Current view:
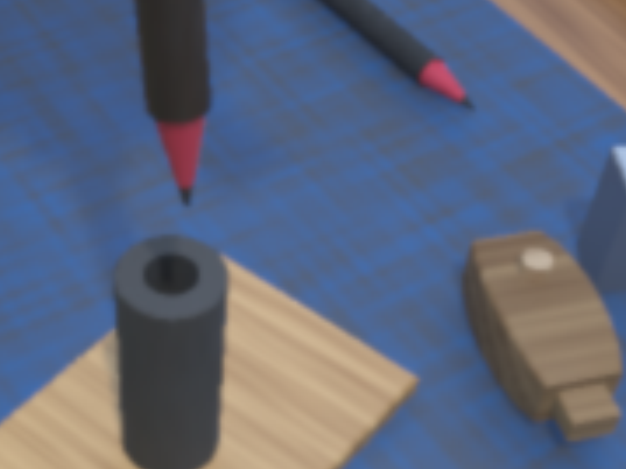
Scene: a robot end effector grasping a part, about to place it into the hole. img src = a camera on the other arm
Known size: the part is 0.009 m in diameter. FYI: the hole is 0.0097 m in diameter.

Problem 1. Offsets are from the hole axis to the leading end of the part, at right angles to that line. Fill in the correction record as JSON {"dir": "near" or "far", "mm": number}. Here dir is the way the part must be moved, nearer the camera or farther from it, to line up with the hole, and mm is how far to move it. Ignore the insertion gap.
{"dir": "far", "mm": 13}

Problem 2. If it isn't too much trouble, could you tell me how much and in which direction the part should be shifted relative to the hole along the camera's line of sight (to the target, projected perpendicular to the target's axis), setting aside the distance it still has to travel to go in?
13 mm away from the camera

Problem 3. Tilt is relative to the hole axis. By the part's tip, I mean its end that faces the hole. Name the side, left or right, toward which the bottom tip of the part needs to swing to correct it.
left

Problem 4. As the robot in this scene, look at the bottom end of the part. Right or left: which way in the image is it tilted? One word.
right

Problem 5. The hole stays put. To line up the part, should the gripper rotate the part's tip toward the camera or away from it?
Rotate the tip 6° away from the camera.

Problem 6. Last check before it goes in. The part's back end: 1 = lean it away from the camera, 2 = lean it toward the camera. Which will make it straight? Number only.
2

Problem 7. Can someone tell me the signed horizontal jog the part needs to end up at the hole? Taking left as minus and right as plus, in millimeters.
-2 mm

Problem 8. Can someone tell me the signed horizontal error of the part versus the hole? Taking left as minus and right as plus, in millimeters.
+2 mm

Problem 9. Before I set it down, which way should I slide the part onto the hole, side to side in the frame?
Left
